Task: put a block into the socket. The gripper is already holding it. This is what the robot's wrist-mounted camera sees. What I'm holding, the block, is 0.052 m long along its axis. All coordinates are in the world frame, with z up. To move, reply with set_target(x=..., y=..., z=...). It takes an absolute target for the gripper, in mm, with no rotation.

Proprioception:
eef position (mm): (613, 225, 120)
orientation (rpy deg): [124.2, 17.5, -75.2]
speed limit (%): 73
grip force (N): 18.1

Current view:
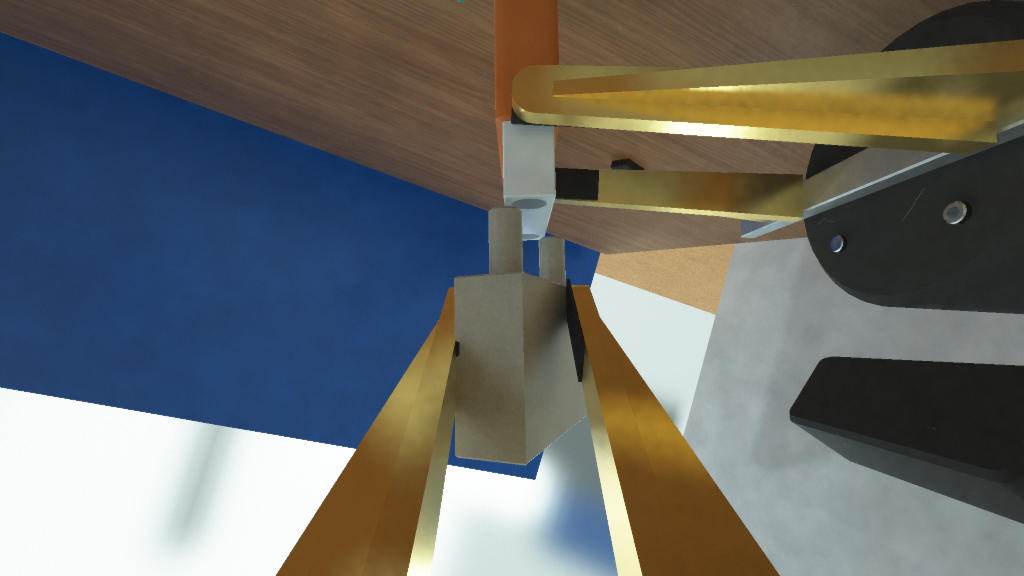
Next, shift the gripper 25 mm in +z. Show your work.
Now at (613, 225, 120)
Move by (0, 0, 25)
x: 613 + 0 = 613
y: 225 + 0 = 225
z: 120 + 25 = 145
Answer: set_target(x=613, y=225, z=145)
